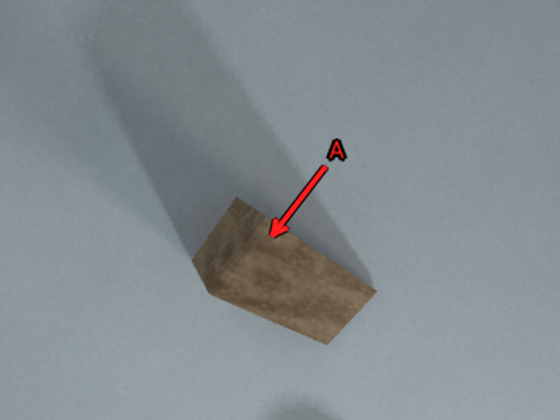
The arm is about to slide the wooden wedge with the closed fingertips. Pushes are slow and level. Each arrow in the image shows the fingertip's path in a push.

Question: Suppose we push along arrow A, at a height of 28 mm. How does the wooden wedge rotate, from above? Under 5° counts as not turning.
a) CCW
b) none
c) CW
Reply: a
